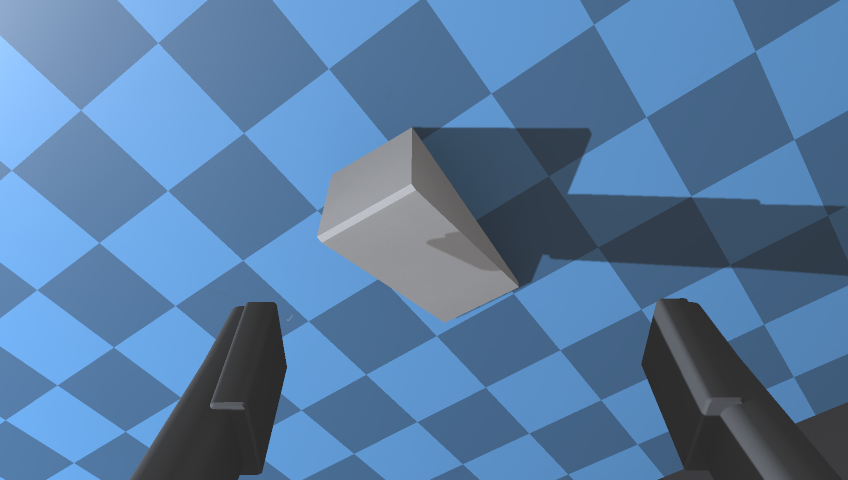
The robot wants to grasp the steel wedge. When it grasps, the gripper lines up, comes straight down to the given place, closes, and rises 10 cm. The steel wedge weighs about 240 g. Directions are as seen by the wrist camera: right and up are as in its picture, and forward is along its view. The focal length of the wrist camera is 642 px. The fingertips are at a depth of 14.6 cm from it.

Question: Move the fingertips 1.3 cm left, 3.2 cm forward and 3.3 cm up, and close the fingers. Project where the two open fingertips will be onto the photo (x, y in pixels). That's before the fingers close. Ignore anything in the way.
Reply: (261, 200) and (562, 198)

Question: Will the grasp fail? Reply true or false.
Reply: false

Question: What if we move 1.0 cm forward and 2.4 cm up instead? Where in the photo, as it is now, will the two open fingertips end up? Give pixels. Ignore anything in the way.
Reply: (291, 229) and (633, 226)

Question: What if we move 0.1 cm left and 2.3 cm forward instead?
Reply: (295, 322) and (612, 320)
